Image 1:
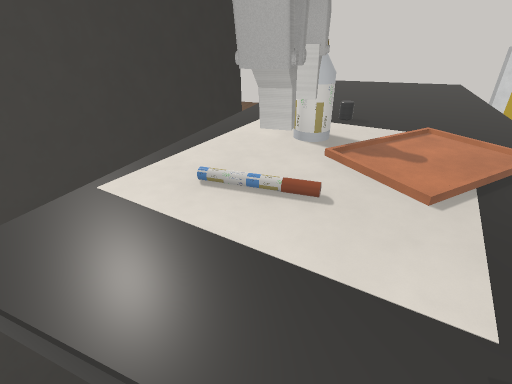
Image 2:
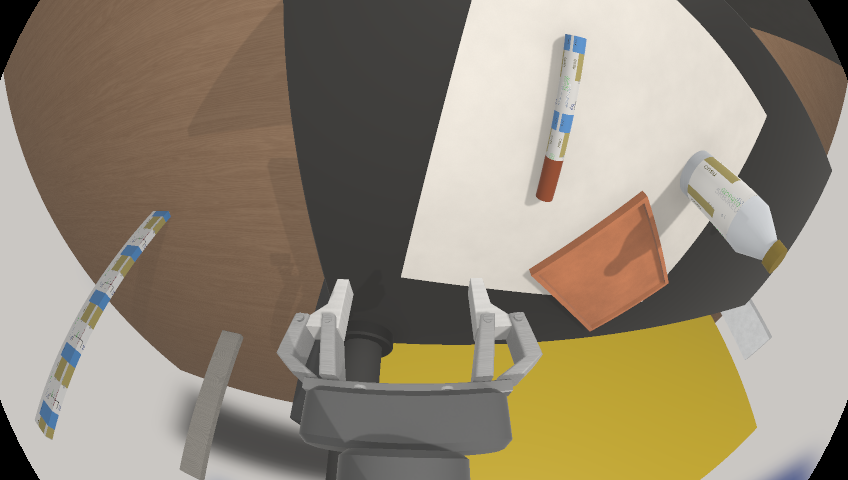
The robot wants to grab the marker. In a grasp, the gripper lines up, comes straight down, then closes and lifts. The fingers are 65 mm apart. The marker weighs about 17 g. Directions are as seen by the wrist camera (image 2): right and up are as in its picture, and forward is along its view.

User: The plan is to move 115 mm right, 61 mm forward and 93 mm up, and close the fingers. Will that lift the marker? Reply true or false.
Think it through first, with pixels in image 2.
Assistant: Open fingertips: [516, 157] and [584, 162]
Their height above the table: 6 mm
Way in: clear.
The fingers overlap it by 10 mm from their tips.
Width at the pads: 15 mm
Once gripped, the pads press on it head-on.
Weight: about 17 g
Center of mass: [561, 123], 32 mm horizontally from the middle of where it's gripped
The pads can hold that.
Answer: true

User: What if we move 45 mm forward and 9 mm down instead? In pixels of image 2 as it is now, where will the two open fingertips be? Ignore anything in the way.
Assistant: [367, 289] and [458, 288]

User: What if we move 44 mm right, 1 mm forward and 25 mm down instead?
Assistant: [429, 331] and [539, 324]

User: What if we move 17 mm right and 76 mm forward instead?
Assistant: [395, 272] and [474, 270]

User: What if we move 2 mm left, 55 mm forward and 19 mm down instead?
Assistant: [367, 300] and [454, 299]

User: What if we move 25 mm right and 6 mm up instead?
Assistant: [395, 276] and [512, 273]

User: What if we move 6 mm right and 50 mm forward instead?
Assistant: [375, 276] and [465, 274]

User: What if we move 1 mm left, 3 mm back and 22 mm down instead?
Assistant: [349, 326] and [467, 326]

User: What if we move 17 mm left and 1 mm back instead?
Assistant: [323, 286] and [438, 286]
